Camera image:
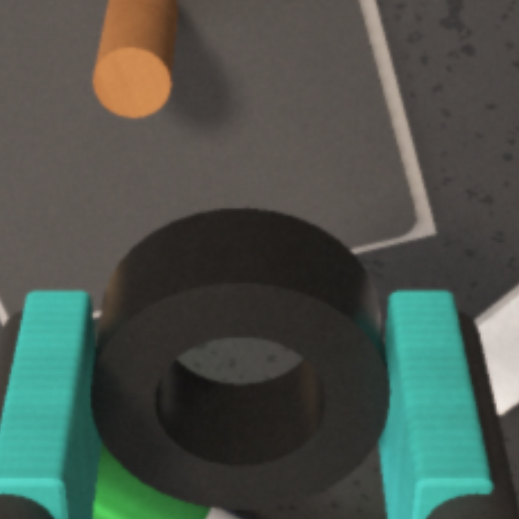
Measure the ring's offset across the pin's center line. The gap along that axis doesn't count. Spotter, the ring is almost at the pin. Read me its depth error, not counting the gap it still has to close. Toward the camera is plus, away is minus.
+1.9 mm
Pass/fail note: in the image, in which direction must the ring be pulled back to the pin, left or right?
Left
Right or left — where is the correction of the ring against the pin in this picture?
Left
